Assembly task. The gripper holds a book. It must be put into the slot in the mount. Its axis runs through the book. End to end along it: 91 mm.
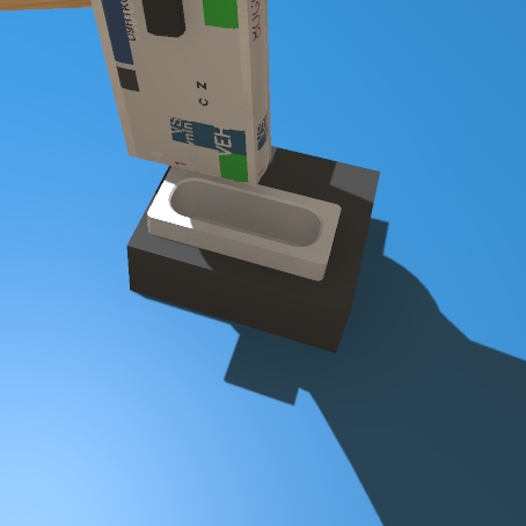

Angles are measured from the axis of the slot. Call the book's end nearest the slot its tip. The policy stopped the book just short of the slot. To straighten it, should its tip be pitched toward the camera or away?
Its tip should be pitched toward the camera.

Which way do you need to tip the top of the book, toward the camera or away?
away

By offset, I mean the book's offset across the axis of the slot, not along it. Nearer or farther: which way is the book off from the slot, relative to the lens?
Farther

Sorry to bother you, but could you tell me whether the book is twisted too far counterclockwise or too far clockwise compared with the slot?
Clockwise

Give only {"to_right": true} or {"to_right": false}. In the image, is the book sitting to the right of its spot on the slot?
{"to_right": false}

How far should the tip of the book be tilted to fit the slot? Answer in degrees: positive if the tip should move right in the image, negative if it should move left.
-7°

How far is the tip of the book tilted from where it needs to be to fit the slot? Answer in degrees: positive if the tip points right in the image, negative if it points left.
+7°
